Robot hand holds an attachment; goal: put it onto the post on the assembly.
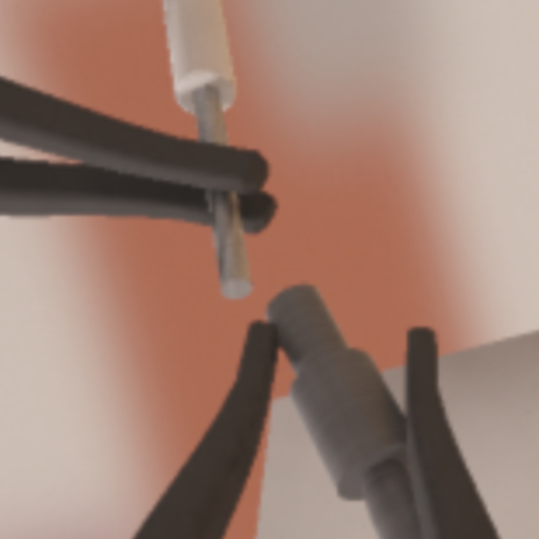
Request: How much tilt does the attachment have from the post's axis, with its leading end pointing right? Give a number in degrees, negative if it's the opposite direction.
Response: -14

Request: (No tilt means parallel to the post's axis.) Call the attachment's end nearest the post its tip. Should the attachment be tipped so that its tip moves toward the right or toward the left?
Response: Its tip should move toward the right.

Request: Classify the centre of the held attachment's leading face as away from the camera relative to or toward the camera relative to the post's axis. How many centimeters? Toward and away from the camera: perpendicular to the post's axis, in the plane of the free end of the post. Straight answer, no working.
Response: toward, 0.5 cm

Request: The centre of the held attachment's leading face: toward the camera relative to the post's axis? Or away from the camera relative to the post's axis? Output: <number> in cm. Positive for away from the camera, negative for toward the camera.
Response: -0.5

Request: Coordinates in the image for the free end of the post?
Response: [236, 289]

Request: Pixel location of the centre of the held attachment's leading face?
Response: [292, 303]

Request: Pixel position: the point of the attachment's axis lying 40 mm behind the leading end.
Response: [395, 499]

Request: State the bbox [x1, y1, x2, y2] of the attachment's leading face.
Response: [264, 282, 319, 323]

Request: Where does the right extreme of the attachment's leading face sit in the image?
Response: [319, 293]

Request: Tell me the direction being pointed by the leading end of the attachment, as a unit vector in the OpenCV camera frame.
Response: [-0.43, -0.75, 0.50]

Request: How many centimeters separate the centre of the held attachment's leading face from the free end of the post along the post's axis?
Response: 0.9 cm

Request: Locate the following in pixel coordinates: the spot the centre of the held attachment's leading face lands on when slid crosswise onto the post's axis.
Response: [242, 329]

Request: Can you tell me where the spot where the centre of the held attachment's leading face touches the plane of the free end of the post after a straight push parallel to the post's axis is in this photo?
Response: [284, 263]

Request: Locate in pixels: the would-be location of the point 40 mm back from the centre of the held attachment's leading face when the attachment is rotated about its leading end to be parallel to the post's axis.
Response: [331, 515]
